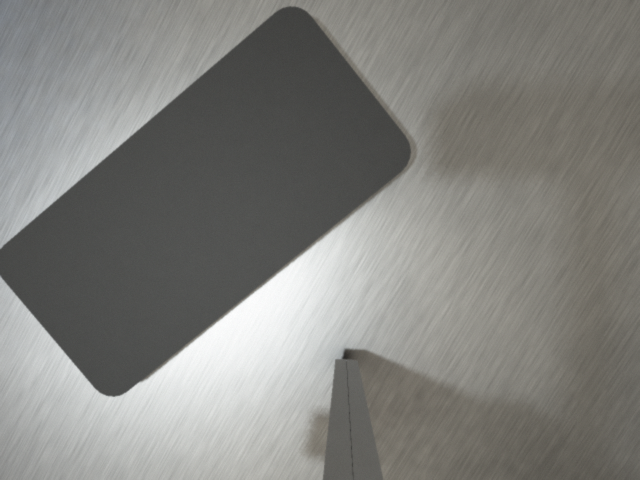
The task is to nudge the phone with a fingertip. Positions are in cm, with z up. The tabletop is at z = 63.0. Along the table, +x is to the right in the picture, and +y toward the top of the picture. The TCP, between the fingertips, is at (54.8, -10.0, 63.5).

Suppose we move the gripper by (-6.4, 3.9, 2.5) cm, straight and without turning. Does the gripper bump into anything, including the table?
No

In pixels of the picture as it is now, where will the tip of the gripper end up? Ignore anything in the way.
(153, 281)

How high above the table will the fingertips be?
3.0 cm
